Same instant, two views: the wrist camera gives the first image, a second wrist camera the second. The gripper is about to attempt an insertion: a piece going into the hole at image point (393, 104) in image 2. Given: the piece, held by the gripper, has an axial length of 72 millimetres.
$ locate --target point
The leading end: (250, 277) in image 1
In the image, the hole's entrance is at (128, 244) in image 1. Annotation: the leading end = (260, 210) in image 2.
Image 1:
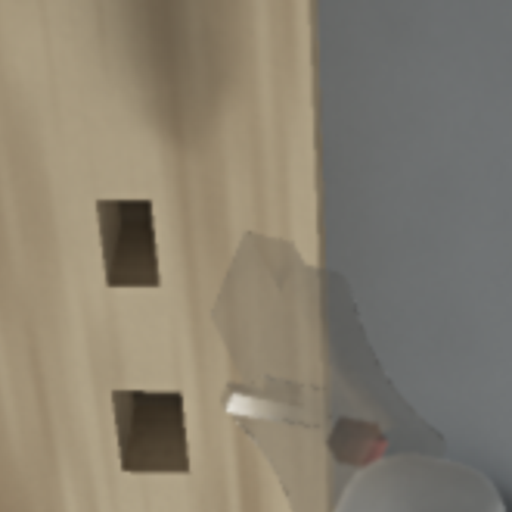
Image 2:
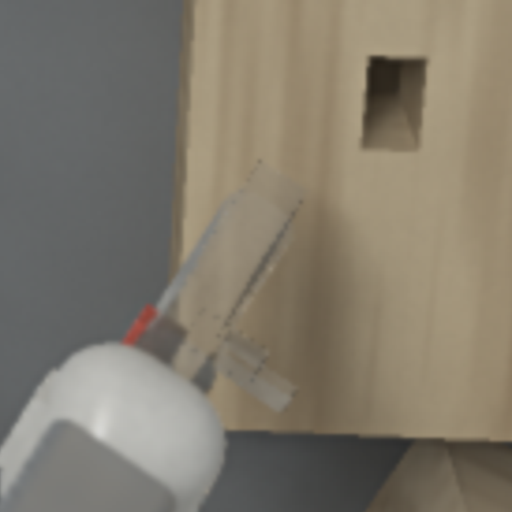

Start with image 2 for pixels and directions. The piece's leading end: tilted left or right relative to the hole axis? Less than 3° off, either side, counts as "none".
Right
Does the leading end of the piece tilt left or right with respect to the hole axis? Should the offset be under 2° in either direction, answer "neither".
Right
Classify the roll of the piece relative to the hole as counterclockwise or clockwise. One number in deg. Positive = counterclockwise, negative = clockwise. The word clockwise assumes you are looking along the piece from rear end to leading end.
-26
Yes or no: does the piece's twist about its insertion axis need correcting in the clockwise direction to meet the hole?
No
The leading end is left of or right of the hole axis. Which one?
Left
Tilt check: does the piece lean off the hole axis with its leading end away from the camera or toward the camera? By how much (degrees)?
Away, 7°
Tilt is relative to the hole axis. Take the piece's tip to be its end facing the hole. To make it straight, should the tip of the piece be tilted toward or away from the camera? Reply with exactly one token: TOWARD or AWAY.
TOWARD
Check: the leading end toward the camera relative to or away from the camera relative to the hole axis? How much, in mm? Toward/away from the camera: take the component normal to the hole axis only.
Away, 0.2 mm
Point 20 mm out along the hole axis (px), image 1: (101, 368)
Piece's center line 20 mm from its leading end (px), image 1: (321, 409)
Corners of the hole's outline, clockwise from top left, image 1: (95, 199), (151, 199), (160, 287), (106, 286)
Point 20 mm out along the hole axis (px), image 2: (433, 215)
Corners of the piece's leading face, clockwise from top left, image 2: (261, 160), (306, 189), (259, 259), (215, 230)
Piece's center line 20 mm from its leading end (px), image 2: (191, 326)
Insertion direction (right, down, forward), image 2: [0.06, -0.31, 0.95]
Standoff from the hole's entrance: 12.4 mm
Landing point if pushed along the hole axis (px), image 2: (247, 142)
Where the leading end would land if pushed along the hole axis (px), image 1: (259, 204)
